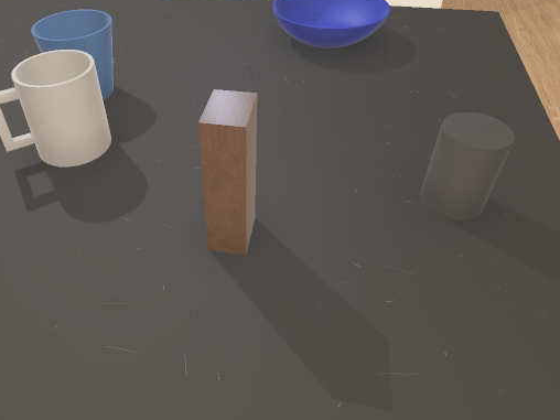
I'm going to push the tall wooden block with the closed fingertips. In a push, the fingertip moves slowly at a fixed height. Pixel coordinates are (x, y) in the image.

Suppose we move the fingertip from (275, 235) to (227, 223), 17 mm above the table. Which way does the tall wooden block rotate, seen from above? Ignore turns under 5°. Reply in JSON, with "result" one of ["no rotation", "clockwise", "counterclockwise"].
{"result": "clockwise"}
